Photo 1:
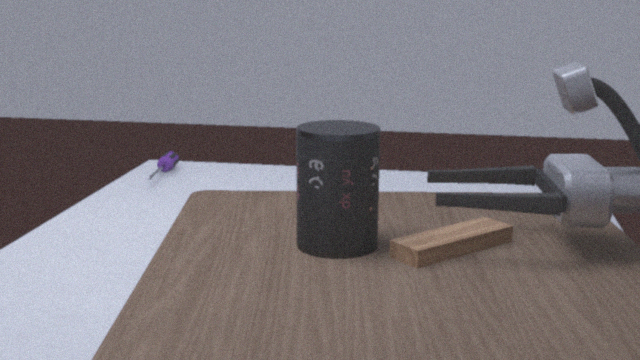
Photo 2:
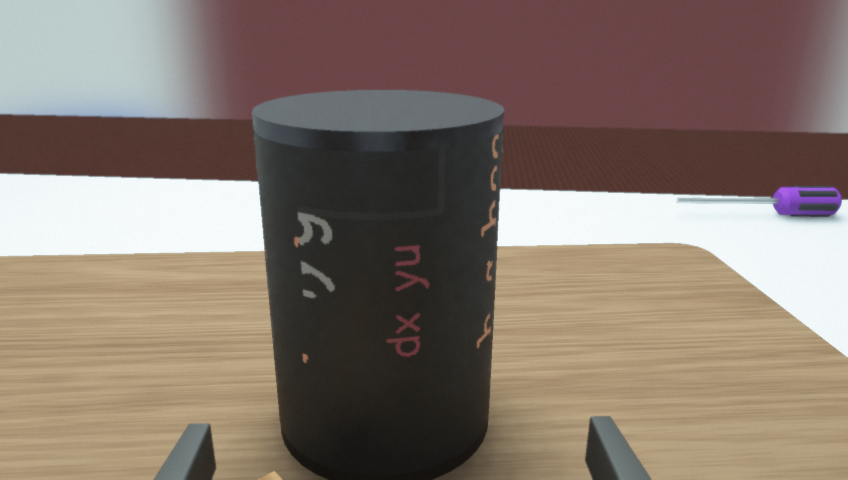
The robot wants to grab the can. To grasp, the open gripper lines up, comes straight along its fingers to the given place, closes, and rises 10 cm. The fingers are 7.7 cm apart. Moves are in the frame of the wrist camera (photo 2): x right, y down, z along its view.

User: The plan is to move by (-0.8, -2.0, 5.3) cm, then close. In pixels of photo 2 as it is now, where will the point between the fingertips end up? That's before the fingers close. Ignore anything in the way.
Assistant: (380, 314)

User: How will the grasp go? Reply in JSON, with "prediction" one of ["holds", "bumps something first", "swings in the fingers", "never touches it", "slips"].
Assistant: {"prediction": "slips"}

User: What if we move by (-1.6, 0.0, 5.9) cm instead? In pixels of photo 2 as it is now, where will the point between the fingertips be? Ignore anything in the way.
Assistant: (354, 379)

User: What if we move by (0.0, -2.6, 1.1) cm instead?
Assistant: (404, 312)
